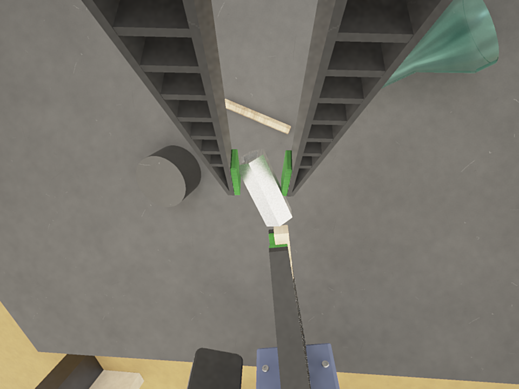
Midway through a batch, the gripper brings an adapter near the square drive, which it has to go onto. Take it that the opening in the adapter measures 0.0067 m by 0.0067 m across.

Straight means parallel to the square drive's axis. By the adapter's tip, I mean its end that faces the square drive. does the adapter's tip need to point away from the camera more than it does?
yes
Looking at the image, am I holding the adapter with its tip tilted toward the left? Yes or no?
No
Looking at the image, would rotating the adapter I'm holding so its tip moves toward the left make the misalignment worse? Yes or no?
No
